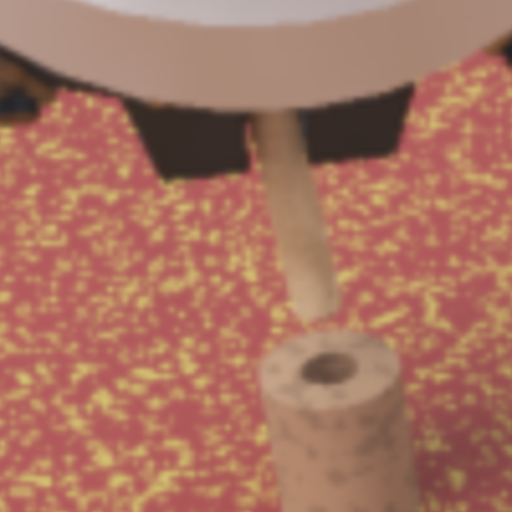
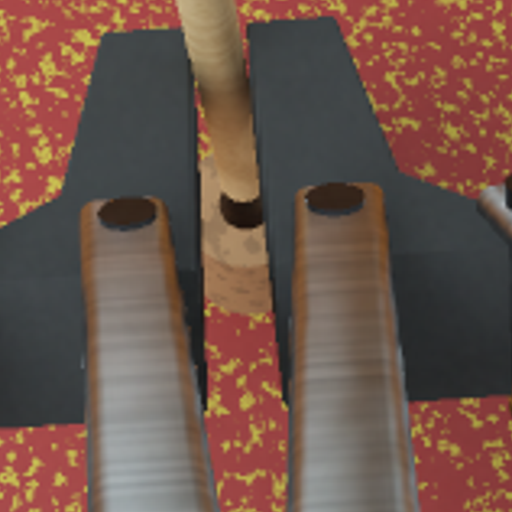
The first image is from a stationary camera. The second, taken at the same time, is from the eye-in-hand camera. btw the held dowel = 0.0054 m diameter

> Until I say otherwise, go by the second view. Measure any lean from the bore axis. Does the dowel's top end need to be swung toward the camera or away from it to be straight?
The top end needs to be swung toward the camera.

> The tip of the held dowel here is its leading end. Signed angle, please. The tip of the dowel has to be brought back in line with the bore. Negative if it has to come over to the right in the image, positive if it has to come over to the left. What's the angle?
4°

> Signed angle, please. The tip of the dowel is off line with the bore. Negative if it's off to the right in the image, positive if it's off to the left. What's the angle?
-4°
